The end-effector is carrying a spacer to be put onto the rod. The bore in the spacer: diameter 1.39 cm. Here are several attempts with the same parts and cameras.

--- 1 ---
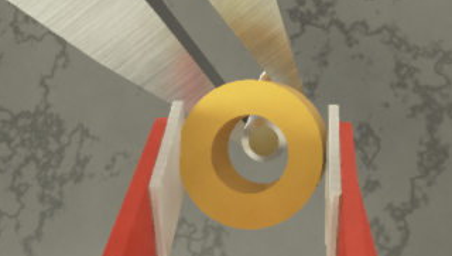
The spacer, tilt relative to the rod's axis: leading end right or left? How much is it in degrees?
6 degrees right

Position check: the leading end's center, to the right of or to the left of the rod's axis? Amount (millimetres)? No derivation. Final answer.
0 mm

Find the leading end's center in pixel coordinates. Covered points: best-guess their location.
(262, 147)

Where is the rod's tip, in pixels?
(263, 141)

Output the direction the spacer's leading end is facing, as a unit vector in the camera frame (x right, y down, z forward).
[0.10, 0.09, 0.99]

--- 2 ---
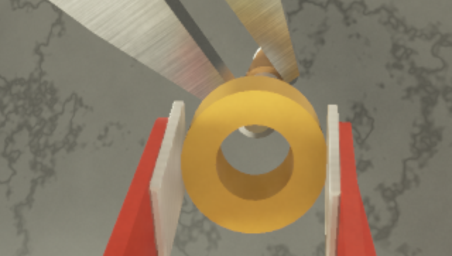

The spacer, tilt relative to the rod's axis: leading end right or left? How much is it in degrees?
4 degrees left

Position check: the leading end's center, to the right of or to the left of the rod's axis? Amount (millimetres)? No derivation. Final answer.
0 mm

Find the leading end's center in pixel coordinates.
(255, 140)

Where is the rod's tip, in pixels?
(256, 118)

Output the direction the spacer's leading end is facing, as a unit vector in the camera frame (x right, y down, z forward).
[-0.07, -0.12, 0.99]

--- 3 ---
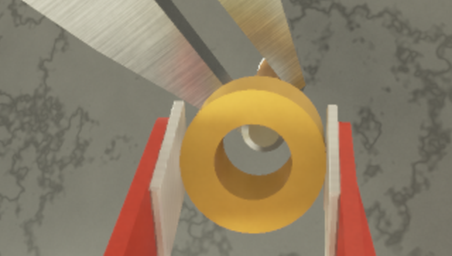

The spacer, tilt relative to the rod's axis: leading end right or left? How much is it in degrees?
0 degrees

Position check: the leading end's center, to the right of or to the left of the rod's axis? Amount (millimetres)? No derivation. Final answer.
1 mm left

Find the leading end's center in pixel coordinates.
(258, 140)

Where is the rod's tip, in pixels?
(264, 131)

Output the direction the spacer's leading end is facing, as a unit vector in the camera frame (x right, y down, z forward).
[-0.01, -0.11, 0.99]

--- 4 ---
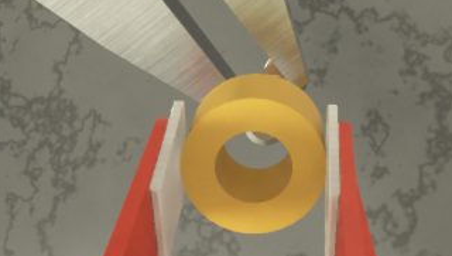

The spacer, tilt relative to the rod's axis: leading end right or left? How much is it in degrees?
2 degrees left

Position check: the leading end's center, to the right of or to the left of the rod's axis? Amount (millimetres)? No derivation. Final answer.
1 mm left

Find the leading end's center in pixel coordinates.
(257, 136)

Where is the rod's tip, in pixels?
(265, 125)

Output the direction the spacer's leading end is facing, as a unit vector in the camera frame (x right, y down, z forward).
[-0.03, -0.25, 0.97]

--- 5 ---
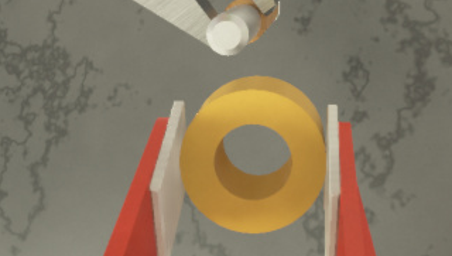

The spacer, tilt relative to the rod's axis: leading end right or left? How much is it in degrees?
2 degrees left

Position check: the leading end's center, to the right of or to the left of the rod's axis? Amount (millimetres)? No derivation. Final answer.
8 mm right

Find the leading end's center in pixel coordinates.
(258, 140)

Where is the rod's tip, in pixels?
(226, 35)

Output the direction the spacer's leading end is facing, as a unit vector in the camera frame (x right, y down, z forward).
[-0.01, -0.11, 0.99]

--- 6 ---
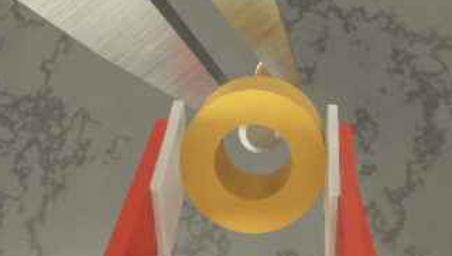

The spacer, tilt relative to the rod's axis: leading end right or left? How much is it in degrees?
0 degrees

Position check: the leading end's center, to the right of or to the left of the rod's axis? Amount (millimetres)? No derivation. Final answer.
0 mm

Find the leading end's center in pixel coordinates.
(258, 140)

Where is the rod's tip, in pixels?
(260, 133)

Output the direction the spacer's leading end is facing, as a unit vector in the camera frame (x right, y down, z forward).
[-0.01, -0.11, 0.99]

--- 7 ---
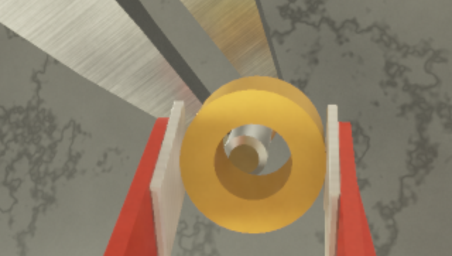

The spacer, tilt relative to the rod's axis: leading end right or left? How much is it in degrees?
0 degrees

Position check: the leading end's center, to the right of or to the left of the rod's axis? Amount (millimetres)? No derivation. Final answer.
2 mm right

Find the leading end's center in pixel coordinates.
(258, 140)

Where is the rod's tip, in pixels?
(243, 159)

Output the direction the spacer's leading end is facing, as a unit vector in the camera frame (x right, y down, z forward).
[-0.01, -0.11, 0.99]

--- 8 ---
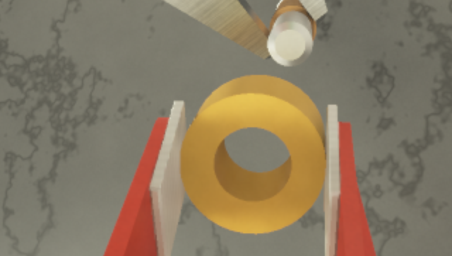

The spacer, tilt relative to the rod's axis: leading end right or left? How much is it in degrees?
1 degree right

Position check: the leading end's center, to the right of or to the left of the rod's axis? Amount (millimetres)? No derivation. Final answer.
6 mm left

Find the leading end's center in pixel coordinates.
(259, 138)

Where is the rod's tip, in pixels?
(289, 44)

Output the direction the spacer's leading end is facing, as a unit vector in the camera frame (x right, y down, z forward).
[0.01, -0.17, 0.99]
